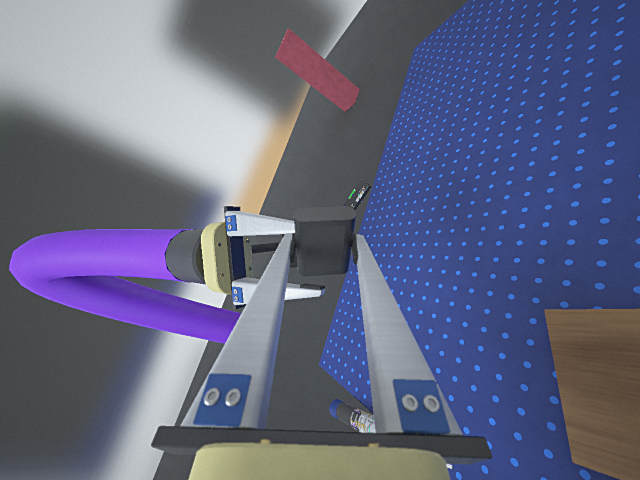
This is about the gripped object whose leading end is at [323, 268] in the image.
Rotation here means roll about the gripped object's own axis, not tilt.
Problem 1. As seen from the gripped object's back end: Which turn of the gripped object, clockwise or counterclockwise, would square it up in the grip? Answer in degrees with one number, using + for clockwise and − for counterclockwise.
6
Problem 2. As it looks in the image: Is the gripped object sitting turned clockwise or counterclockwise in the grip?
counterclockwise
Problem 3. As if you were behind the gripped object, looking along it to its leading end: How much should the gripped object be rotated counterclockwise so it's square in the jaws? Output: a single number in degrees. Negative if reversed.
-6
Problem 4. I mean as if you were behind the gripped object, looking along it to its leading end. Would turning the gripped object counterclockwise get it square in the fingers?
no
